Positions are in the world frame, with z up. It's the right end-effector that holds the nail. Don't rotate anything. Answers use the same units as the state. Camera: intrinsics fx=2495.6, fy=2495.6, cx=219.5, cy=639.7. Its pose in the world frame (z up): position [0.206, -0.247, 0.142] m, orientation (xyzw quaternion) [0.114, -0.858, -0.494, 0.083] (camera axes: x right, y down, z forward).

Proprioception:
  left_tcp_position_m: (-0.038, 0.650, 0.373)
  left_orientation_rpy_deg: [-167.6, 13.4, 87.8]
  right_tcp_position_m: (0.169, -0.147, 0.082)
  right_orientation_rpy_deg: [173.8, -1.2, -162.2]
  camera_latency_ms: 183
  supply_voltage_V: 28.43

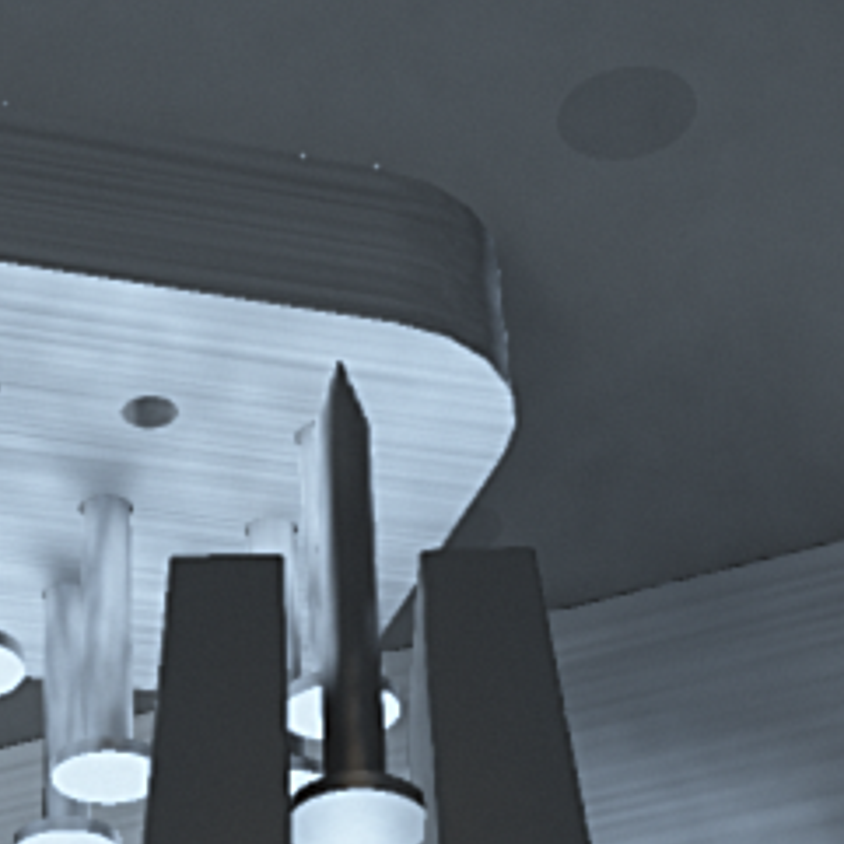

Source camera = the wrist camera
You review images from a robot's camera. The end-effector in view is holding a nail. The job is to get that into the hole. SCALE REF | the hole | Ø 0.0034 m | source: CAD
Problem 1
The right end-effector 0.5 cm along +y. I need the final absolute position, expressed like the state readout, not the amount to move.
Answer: (0.169, -0.142, 0.082)
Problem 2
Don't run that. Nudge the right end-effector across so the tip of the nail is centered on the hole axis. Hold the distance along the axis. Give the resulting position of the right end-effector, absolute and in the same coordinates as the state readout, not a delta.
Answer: (0.175, -0.131, 0.082)
